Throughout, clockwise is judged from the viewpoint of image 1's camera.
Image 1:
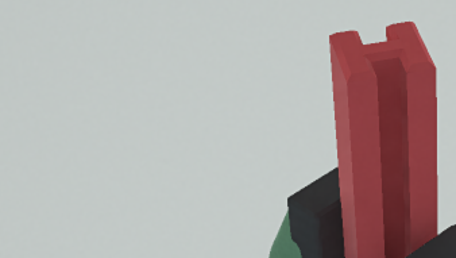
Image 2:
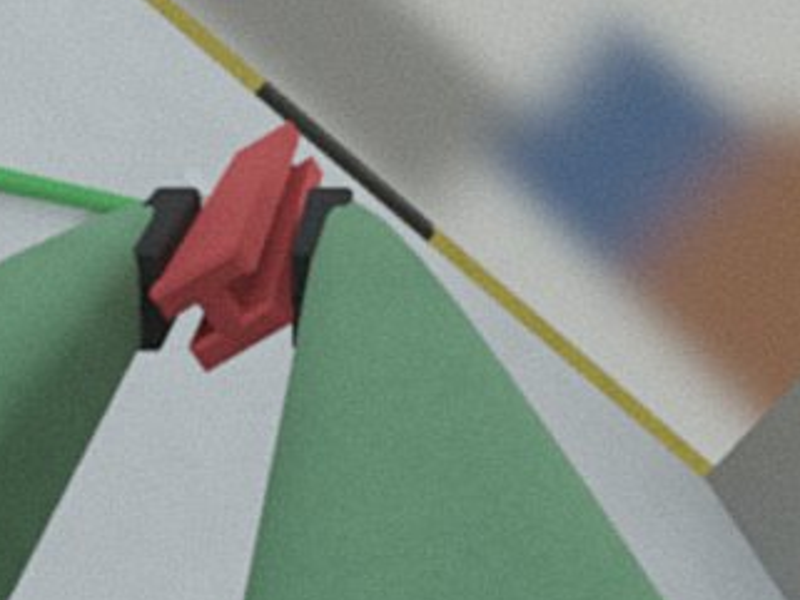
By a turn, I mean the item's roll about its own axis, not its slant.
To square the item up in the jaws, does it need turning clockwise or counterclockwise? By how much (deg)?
counterclockwise, 32 deg
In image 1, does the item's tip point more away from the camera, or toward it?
toward
